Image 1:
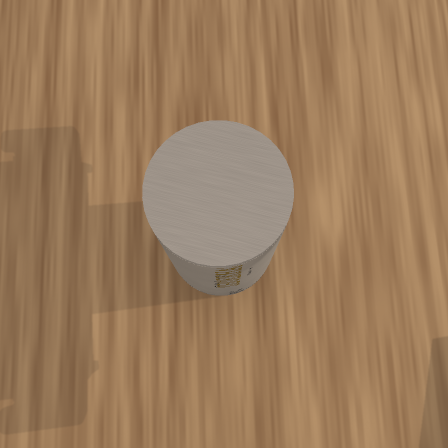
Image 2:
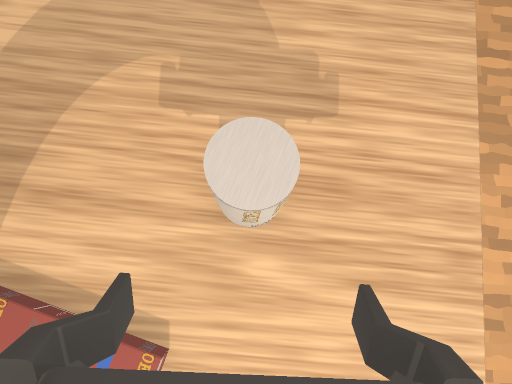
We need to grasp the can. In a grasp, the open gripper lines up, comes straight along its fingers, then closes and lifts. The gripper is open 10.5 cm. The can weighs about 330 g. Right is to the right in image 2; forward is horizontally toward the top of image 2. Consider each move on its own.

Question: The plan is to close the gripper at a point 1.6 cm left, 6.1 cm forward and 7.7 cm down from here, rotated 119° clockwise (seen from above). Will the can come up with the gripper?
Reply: No.

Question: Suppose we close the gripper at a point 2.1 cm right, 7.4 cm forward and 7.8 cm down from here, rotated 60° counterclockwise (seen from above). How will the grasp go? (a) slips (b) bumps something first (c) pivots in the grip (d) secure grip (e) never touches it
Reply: d

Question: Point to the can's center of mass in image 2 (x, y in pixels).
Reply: (250, 181)

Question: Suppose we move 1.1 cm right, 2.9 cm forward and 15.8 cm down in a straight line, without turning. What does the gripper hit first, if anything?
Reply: Nothing

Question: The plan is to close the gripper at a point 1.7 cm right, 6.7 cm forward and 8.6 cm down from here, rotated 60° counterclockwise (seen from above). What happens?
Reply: It's held firmly, and lifts cleanly.

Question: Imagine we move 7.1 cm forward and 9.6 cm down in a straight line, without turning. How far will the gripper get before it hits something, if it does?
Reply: All the way

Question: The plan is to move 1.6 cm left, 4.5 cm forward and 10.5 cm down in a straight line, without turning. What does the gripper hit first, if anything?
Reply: Nothing
